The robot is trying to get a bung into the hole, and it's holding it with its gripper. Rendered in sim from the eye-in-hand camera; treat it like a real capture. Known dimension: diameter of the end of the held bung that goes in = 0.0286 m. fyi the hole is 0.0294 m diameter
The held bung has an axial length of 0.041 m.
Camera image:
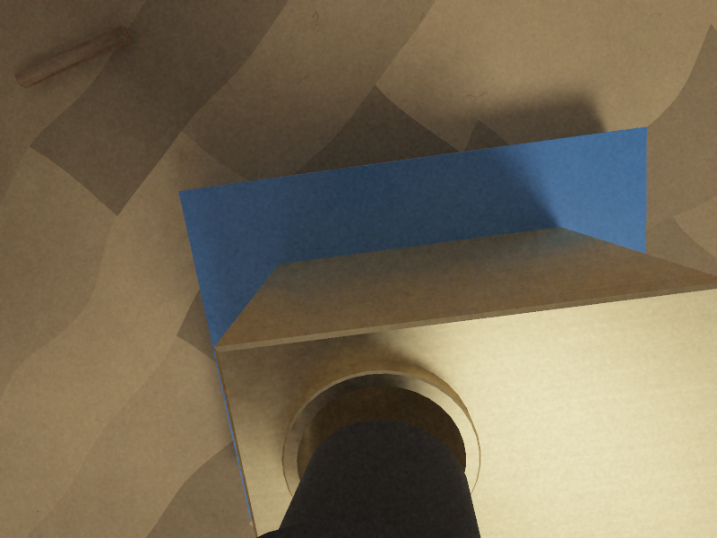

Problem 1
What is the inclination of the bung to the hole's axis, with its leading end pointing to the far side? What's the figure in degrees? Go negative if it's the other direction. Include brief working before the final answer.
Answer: If it were straight, the bung would be seen about 39° from end-on
It's seen about 41° from end-on
Its rear end leans 41 - 39 = 2° to the far side, so its leading end points to the near side
Final answer: -2
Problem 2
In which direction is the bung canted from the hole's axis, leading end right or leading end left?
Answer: right
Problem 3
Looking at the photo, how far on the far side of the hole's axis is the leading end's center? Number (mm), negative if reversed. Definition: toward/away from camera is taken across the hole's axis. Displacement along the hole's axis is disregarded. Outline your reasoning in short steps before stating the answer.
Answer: Leading end at (385, 493), hole at (381, 463)
Gap along the axis ≈ 7.0 mm
Pushed straight in, it lands at (383, 464)
Its miss has a component of 1.3 px to the far side
Scale that way ≈ 5.06 px/mm
Offset = 1.3 / 5.06 = 0.3 mm
Final answer: 0.3
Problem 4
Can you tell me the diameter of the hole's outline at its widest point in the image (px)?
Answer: 169 px
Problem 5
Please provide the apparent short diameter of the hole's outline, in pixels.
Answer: 148 px
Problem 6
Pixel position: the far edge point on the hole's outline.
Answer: (387, 534)
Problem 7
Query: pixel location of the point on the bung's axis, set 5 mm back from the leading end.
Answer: (383, 517)
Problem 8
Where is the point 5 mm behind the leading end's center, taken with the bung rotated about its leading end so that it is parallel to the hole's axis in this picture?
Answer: (387, 516)
